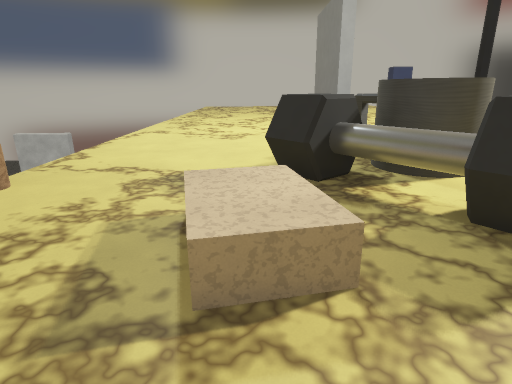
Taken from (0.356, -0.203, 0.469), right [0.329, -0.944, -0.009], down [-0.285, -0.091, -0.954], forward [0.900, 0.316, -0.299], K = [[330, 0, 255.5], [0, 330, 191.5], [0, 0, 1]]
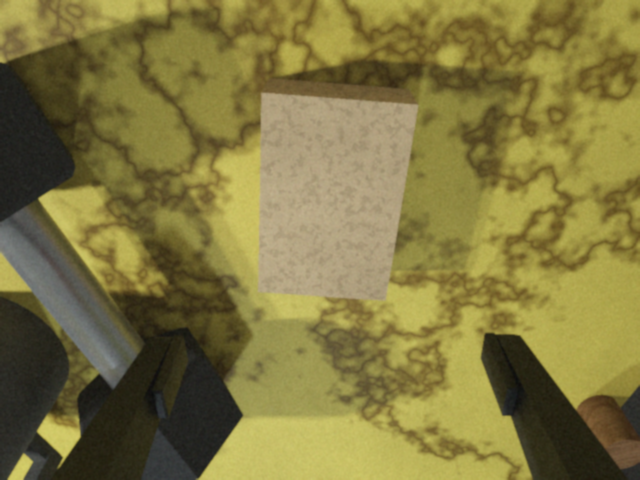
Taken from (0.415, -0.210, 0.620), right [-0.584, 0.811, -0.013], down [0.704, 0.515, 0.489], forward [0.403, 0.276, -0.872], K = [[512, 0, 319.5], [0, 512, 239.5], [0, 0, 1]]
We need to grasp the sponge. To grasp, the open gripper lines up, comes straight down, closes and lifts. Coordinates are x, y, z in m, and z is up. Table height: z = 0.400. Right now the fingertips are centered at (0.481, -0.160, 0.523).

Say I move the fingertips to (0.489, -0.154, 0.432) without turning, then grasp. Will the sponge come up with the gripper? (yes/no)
no

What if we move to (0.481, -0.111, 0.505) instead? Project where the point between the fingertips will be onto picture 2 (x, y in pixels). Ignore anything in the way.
(463, 379)

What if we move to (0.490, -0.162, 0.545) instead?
(302, 434)
